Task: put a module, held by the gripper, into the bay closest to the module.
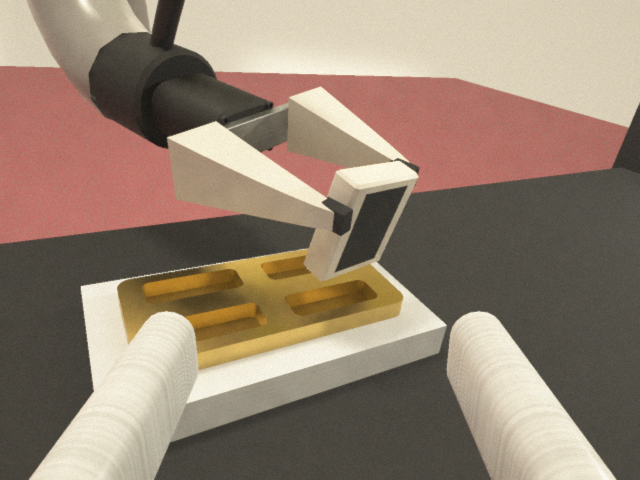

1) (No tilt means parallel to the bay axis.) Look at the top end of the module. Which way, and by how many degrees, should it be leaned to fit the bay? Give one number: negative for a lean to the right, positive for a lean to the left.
+11°
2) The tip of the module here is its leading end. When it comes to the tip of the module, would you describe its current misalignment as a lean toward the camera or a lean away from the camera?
Away
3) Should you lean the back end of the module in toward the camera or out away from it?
away
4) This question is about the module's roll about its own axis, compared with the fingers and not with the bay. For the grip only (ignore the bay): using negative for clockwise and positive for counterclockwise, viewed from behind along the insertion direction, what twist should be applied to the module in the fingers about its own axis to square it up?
9°
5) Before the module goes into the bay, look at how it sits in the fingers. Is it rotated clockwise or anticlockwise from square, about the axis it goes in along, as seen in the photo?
It's rotated clockwise from square.
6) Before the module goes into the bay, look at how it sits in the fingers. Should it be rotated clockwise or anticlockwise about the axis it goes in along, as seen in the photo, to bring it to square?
It should be rotated anticlockwise.
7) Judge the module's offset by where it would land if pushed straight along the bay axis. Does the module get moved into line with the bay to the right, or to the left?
left
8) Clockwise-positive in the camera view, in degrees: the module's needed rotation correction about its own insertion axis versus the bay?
15°
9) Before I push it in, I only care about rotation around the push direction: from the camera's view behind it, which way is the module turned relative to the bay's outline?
Counterclockwise
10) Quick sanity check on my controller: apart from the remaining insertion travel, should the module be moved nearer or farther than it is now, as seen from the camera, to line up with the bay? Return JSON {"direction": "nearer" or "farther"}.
{"direction": "nearer"}
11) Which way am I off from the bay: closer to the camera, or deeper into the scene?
Deeper into the scene.
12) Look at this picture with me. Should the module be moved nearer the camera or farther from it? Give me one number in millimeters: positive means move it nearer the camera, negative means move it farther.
+9 mm
